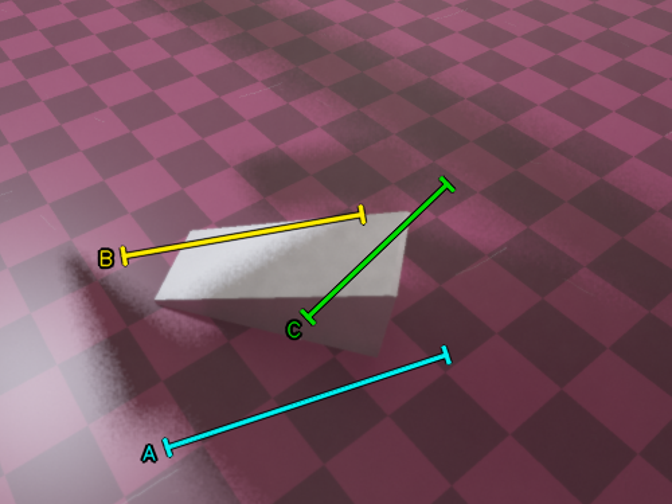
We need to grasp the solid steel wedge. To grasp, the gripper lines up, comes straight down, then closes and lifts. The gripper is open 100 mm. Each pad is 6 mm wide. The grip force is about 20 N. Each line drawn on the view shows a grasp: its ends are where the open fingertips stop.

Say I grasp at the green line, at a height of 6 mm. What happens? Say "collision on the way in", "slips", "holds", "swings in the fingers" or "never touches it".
collision on the way in
